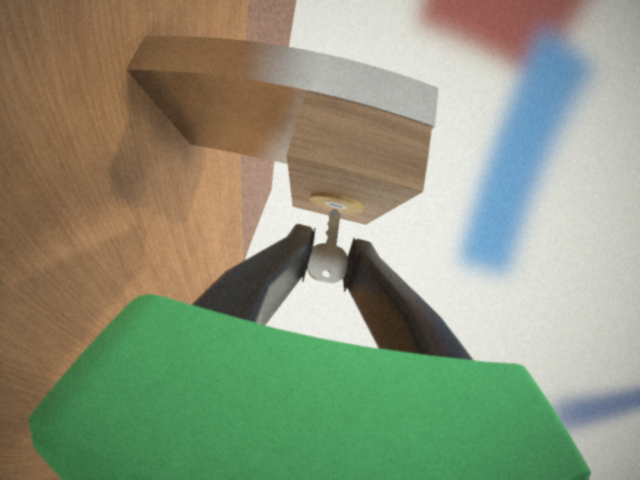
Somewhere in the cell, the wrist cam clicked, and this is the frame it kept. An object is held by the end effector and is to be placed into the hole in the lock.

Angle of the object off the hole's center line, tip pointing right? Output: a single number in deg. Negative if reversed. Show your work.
Tip at (334, 209)
30 mm back along its center line: (327, 261)
If it were straight, that would be at (321, 264)
The difference has a component of 5.0 px right
At about 1.96 px/mm, that's 5.0 / 1.96 = 2.6 mm
Its tail end leans asin(2.6 / 30) = 5° that way, so its tip points left
Answer: -5

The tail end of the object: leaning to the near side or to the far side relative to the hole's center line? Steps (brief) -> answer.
If it were straight, the object would be seen about 78° from end-on
It's seen about 59° from end-on
Its tail end leans 78 - 59 = 19° to the near side, so its tip points to the far side
Answer: near side
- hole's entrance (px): (335, 205)
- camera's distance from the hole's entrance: 15.9 cm
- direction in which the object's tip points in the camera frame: [0.14, -0.90, 0.41]
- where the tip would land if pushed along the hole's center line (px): (335, 205)
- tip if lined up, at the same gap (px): (334, 209)
